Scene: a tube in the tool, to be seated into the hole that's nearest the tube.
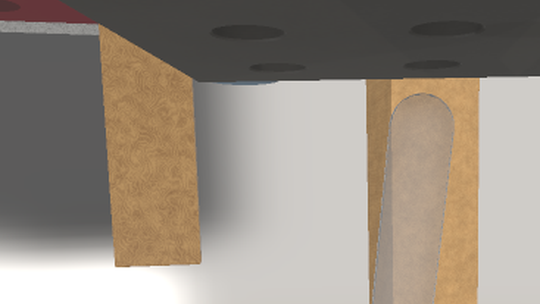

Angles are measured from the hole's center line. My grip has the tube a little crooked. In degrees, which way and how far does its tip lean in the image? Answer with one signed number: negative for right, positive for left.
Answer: -7°
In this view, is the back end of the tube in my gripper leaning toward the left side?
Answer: Yes
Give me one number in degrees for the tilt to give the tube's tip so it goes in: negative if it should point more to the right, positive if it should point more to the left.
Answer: +7°
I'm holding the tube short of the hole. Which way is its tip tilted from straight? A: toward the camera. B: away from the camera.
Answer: A
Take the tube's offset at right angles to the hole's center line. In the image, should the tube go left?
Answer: No
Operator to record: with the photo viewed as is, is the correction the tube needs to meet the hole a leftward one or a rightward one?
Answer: Rightward
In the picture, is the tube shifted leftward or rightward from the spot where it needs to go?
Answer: It's shifted leftward.
